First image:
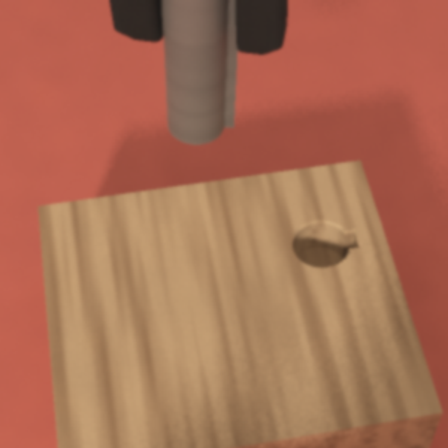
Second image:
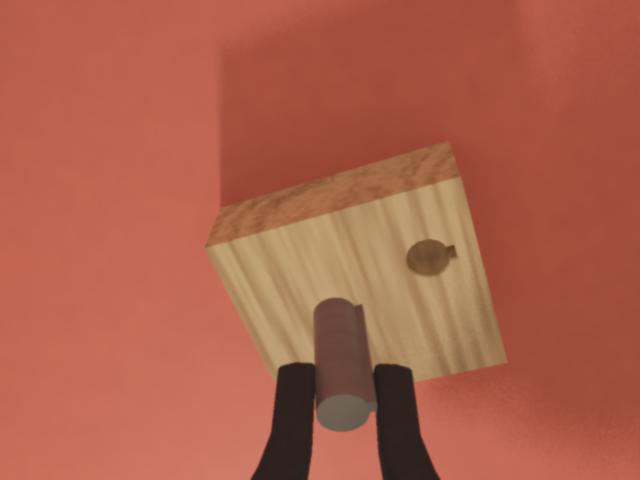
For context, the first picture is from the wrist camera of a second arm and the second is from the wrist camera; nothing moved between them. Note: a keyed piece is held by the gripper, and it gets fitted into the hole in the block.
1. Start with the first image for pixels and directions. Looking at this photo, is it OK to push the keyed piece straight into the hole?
No. Tilt the keyed piece's back end 4 degrees left, pivoting on its tip. Twist it 3 degrees counterclockwise, as seen from its back end. Move the keyed piece 2.4 cm right and 0.5 cm to the near side. Then slide it straight in.
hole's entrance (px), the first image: (321, 243)
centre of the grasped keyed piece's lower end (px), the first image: (195, 123)
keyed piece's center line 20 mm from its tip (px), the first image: (195, 26)
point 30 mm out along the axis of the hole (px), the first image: (330, 130)
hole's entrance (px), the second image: (428, 258)
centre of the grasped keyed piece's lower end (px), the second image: (335, 315)
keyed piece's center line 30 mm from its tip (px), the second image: (342, 413)
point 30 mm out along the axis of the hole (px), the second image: (441, 329)
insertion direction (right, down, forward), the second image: [0.05, -0.53, 0.85]
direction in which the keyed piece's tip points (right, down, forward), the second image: [-0.03, -0.53, 0.85]
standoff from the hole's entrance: 2.7 cm
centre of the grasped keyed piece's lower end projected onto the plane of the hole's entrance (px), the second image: (337, 252)
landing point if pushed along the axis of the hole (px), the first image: (206, 226)
